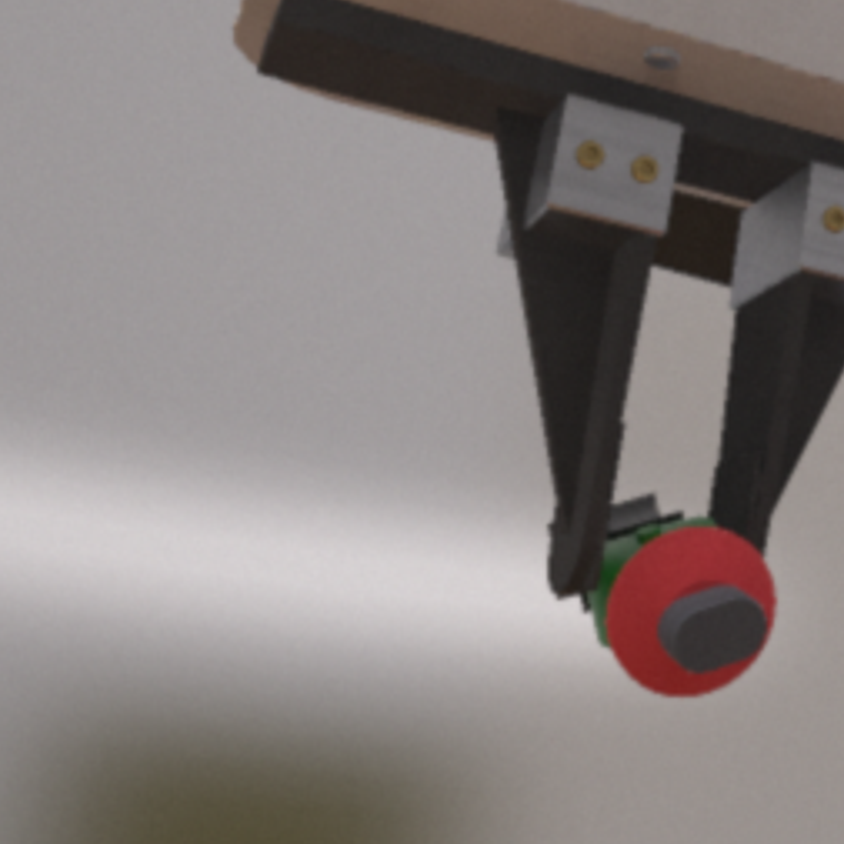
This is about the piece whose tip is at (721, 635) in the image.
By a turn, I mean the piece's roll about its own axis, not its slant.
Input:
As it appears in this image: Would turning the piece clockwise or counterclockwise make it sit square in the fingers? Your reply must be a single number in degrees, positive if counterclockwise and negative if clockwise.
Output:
-26
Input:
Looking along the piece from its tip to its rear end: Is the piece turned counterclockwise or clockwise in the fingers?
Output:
Counterclockwise
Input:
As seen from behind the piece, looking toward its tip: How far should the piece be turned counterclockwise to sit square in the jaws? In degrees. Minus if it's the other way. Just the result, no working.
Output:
26
